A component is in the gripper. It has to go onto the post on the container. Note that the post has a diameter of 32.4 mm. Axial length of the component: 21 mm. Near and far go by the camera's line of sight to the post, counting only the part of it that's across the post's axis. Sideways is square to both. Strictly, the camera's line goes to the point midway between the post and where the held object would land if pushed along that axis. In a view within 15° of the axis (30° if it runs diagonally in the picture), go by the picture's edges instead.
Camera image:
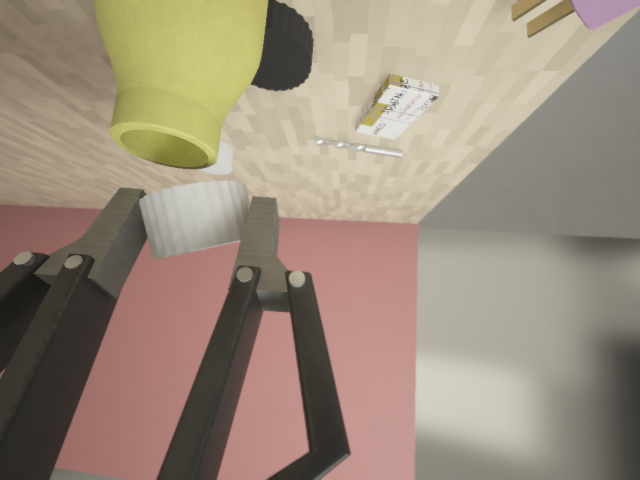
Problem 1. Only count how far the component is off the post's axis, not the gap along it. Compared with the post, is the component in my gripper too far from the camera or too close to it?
It's too far from the camera.
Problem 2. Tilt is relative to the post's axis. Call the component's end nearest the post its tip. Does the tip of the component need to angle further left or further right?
Further right
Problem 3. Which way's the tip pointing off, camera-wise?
Toward the camera.
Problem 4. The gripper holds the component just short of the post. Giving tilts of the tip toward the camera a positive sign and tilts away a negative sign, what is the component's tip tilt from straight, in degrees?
+3°
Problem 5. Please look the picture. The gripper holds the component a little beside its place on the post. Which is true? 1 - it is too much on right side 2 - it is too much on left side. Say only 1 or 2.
1
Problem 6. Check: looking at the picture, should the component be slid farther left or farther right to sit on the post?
Farther left
